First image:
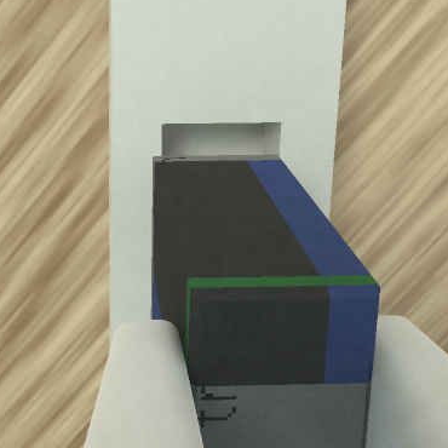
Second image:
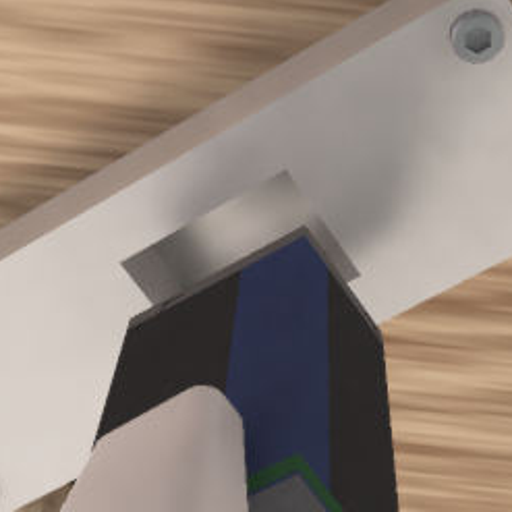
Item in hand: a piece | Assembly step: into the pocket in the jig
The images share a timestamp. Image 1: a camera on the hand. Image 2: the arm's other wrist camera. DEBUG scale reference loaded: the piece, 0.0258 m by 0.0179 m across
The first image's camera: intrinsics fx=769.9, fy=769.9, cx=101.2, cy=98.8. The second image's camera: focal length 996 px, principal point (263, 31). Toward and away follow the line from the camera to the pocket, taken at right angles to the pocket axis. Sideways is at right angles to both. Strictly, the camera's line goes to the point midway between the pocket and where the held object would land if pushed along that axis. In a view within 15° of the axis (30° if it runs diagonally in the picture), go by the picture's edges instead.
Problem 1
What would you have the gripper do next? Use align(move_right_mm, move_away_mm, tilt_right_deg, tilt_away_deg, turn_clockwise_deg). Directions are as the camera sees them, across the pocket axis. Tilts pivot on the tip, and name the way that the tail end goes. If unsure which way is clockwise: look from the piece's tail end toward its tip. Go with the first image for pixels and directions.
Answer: align(3.0, -0.3, 0, 1, 0)
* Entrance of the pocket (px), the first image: (218, 202)
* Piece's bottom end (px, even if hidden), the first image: (211, 236)
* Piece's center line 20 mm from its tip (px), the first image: (238, 304)
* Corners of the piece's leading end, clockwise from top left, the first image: (157, 159), (270, 157), (262, 309), (155, 311)
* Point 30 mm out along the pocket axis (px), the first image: (261, 299)
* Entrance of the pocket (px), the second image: (239, 269)
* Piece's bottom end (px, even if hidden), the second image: (255, 321)
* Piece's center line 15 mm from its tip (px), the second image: (247, 405)
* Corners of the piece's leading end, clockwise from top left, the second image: (139, 316), (303, 228), (373, 327), (212, 407)
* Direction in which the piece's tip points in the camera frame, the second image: [0.05, -0.34, 0.94]
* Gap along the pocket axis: 9 mm
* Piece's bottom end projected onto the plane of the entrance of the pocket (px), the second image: (259, 279)
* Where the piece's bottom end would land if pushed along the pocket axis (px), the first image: (202, 210)
